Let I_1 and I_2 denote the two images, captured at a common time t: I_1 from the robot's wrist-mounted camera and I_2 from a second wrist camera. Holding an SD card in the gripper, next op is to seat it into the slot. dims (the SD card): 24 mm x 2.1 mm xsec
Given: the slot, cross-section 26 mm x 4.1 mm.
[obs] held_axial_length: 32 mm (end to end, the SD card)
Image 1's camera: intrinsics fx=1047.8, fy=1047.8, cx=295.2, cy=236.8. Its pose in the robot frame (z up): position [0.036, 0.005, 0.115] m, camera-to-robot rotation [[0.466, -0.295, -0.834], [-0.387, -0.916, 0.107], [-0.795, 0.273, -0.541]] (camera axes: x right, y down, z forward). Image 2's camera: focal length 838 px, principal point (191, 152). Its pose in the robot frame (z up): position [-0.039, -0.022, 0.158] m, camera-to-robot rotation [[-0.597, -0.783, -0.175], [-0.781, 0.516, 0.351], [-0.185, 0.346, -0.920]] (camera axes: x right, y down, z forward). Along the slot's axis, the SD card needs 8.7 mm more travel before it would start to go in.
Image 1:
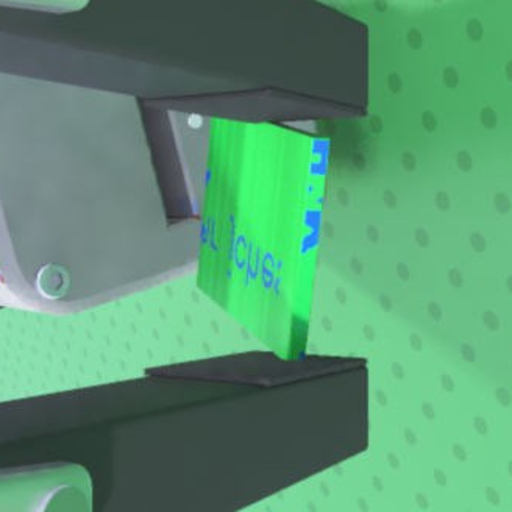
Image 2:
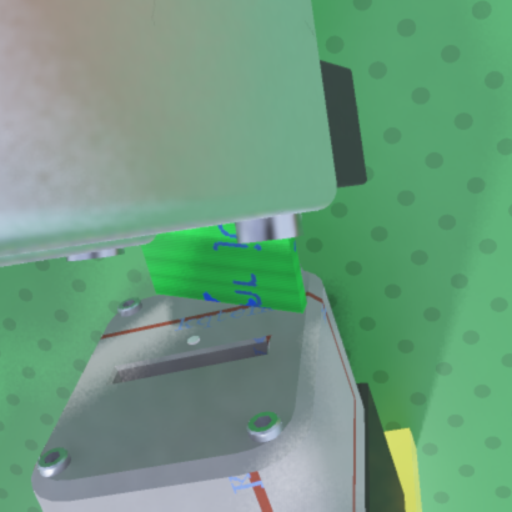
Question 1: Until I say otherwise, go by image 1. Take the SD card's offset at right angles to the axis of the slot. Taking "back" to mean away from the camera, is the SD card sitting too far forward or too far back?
too far back

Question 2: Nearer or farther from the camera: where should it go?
nearer

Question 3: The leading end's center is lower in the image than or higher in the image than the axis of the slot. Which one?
Lower

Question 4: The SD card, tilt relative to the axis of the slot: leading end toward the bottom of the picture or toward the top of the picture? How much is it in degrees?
11 degrees up

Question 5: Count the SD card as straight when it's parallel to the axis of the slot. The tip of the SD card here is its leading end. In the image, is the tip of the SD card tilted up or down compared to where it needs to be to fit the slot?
up

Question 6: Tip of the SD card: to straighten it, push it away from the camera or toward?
Toward

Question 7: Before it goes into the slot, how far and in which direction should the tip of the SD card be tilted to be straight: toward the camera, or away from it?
13° toward the camera

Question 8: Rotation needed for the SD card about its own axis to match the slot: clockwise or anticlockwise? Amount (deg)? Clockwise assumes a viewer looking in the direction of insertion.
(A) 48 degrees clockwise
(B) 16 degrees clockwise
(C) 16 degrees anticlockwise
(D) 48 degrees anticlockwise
C

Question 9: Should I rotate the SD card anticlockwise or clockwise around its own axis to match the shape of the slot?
Anticlockwise
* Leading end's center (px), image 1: (211, 197)
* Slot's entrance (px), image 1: (160, 129)
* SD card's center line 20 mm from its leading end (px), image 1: (266, 229)
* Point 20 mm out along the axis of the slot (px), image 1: (236, 115)
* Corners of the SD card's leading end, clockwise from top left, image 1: (211, 104), (227, 106), (210, 285), (195, 285)
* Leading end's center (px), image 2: (229, 299)
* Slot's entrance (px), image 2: (187, 360)
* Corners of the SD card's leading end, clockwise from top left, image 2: (161, 285), (307, 304), (303, 314), (156, 294)
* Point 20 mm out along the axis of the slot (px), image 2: (144, 249)
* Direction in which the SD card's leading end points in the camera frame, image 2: [0.21, 0.82, 0.52]
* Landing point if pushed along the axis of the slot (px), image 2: (247, 347)
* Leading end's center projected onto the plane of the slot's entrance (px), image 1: (179, 199)

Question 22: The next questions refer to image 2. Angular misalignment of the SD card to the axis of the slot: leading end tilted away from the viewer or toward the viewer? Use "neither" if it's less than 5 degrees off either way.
Away

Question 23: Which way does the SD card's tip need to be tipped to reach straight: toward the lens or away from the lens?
Toward the lens, by 16°.
